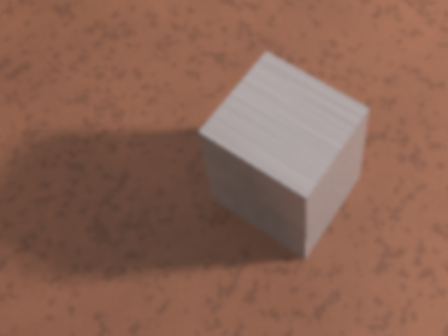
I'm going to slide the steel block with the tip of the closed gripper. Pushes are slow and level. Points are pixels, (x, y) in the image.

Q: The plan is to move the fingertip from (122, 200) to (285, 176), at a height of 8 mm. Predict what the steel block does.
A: It slides along with almost no turn.
